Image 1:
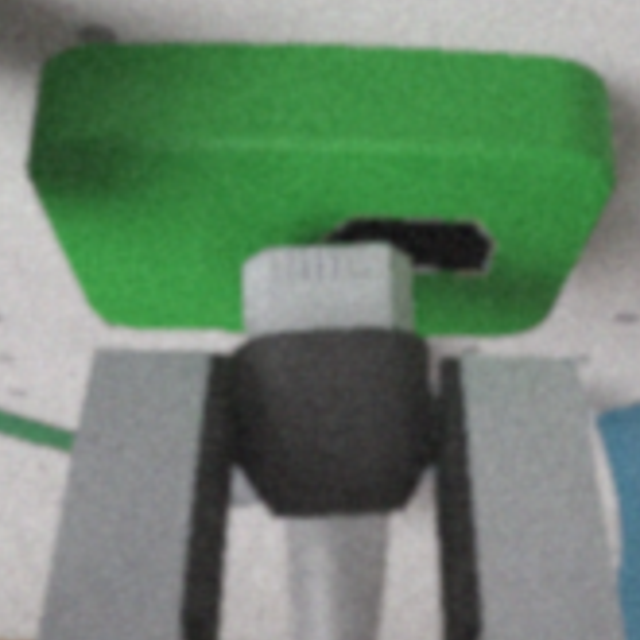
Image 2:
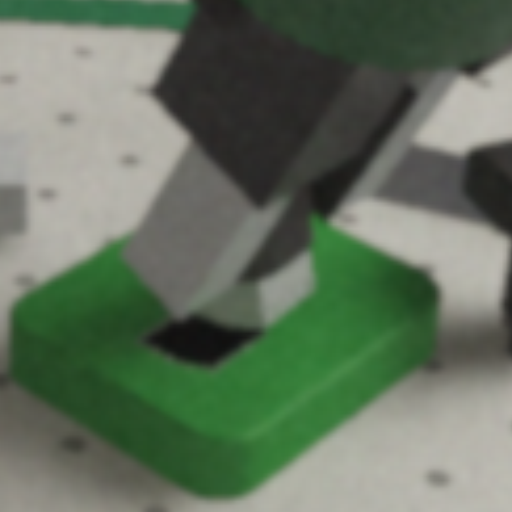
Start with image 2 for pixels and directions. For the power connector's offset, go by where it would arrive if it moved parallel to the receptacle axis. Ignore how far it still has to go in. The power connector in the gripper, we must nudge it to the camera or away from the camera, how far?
To the camera, 6.1 mm.

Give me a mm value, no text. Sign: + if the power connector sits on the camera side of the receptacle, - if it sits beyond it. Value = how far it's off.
-6.1

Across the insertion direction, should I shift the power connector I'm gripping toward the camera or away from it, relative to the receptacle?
I should shift it toward the camera.

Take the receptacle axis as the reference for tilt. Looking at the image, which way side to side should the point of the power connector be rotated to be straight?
Left

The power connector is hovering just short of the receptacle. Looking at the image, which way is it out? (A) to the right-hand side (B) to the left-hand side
A

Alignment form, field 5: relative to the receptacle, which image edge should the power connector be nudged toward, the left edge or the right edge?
Left edge
